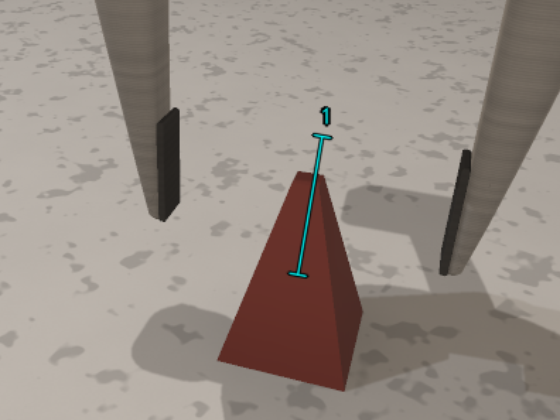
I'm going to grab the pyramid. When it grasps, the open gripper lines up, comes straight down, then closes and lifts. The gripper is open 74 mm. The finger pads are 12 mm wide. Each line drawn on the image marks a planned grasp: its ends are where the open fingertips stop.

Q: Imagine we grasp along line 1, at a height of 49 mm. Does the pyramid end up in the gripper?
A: Yes
